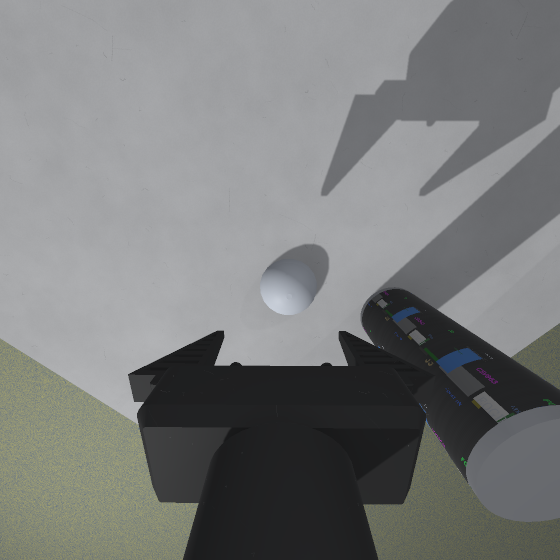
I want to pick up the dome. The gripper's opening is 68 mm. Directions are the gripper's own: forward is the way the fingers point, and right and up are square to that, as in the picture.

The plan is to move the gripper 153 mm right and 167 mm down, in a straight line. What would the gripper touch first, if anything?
The can

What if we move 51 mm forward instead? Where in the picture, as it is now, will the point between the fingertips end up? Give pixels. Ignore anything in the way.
(281, 301)

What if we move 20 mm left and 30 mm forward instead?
(252, 312)

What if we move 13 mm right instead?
(303, 333)
